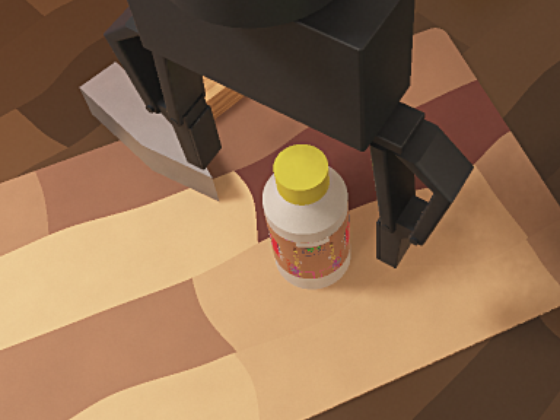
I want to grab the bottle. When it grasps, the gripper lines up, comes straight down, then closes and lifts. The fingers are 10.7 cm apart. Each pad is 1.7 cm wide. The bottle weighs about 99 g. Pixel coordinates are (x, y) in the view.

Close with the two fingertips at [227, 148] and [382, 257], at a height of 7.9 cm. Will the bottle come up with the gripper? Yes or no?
Yes
